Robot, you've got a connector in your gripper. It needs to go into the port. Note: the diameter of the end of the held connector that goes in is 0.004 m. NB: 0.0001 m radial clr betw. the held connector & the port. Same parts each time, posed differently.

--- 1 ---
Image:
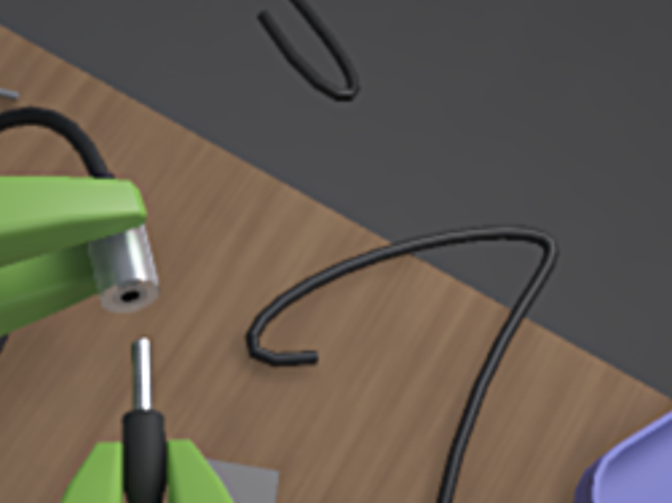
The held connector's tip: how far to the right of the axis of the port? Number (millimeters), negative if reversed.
0.0
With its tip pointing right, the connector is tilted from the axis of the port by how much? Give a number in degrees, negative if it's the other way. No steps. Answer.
10
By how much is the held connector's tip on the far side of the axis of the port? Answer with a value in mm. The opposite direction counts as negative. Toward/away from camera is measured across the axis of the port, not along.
0.0
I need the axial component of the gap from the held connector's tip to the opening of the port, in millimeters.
11.3

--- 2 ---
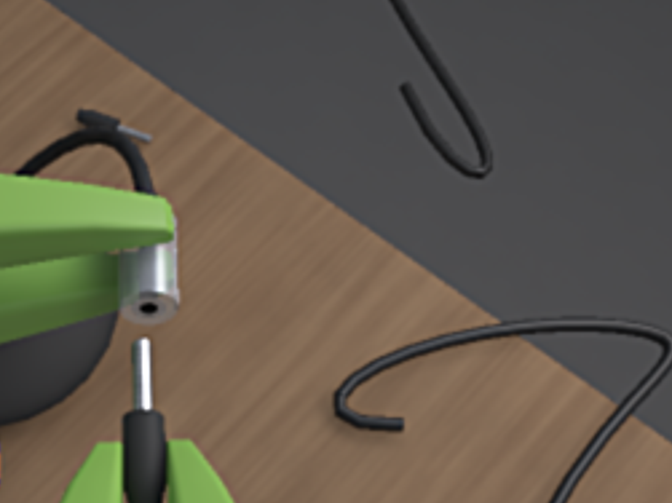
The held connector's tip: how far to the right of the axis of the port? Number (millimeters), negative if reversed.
-1.8
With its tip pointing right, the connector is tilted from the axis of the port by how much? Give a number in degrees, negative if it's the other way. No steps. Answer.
0
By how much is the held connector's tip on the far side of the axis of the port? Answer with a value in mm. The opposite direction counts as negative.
-5.3
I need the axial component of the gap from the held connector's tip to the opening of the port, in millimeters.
12.2

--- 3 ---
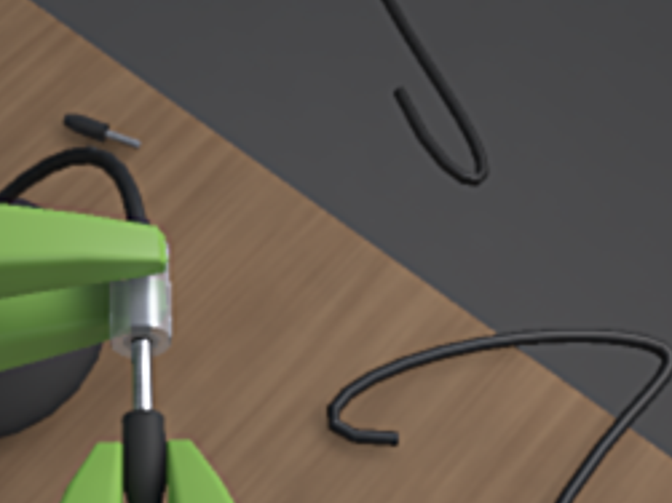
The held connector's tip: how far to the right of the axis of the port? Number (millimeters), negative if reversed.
0.0
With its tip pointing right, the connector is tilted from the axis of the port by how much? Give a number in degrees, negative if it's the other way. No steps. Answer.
0
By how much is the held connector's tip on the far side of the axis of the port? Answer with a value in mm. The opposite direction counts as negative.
0.0
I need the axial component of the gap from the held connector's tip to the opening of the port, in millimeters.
0.1

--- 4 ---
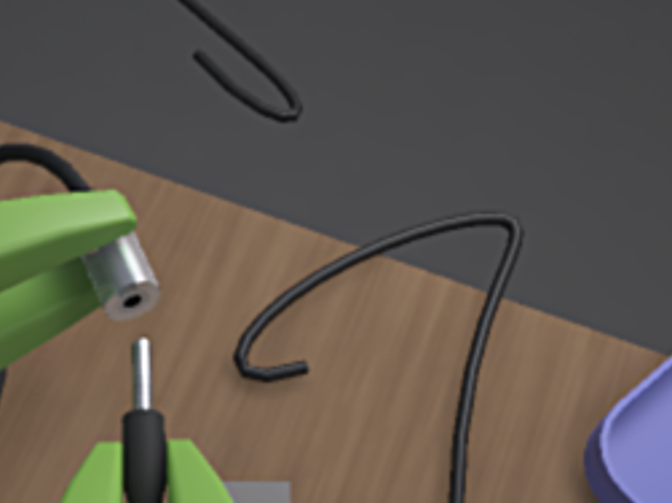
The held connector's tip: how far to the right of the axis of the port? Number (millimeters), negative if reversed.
-1.9
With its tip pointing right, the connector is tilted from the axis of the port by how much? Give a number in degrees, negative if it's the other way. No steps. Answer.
19
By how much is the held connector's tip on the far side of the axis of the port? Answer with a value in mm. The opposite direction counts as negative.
-2.0
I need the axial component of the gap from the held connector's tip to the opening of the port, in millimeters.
11.4

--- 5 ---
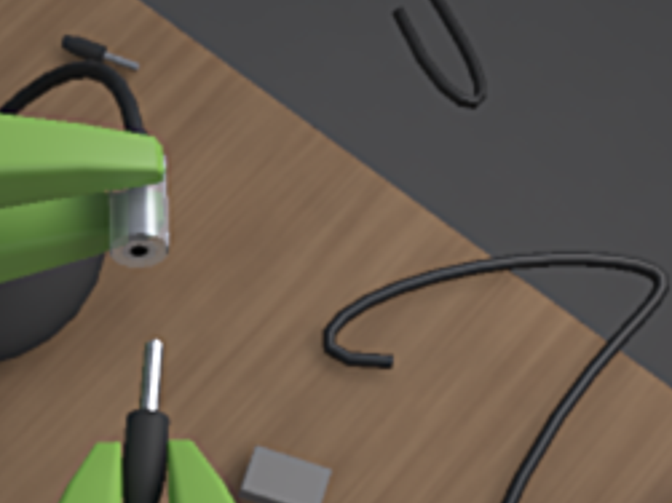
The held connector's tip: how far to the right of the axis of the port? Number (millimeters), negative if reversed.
2.6
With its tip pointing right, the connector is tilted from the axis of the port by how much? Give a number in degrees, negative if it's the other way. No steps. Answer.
5
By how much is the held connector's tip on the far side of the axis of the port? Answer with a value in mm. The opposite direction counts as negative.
0.6
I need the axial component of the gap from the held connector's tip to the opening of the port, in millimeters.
22.4

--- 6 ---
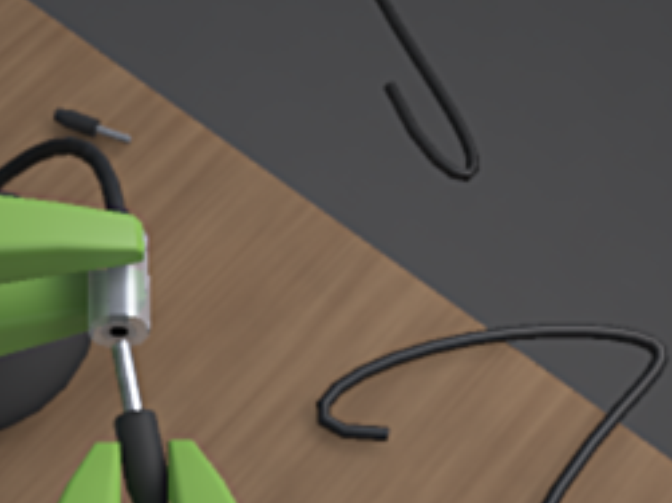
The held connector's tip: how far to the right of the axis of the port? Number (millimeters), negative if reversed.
0.2
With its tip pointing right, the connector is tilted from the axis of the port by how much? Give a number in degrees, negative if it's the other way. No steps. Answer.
-9
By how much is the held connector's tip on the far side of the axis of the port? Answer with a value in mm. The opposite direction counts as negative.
1.8
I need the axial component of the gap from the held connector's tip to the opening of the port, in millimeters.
2.0

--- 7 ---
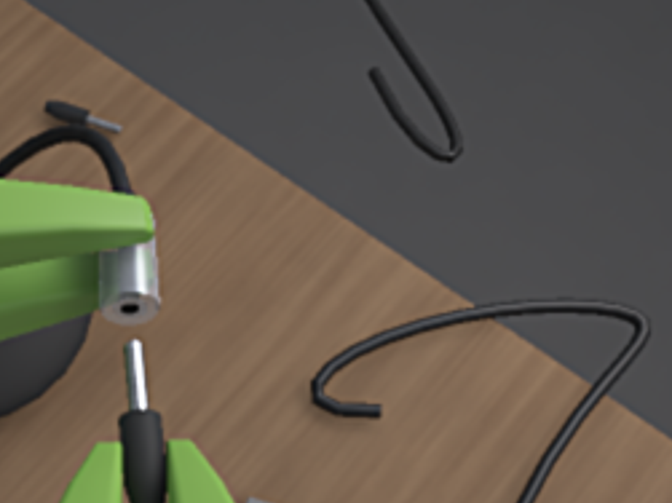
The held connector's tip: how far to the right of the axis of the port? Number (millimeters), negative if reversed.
0.1
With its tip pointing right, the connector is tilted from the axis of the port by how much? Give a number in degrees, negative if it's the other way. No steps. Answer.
-2
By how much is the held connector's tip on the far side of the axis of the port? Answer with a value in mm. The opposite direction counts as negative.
-3.9
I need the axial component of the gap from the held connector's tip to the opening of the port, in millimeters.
11.6
